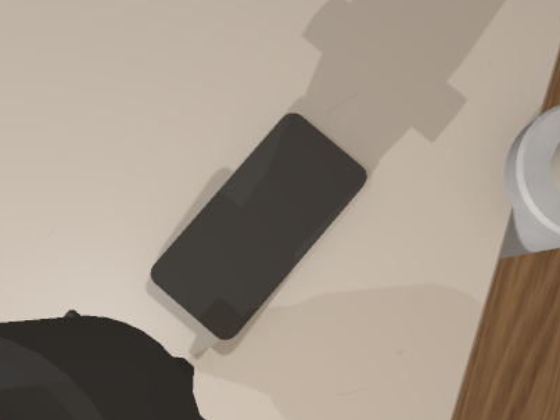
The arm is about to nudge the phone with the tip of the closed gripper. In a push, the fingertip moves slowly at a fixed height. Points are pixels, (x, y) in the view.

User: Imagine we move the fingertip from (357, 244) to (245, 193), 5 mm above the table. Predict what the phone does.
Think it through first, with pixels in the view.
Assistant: In the view, it goes mostly left.
The center of mass is at (260, 225).
The push's line passes above the center of mass.
Pushing left, above the center of mass, turns it counterclockwise.
Answer: It slides, and turns counterclockwise by about 30° (seen from above).
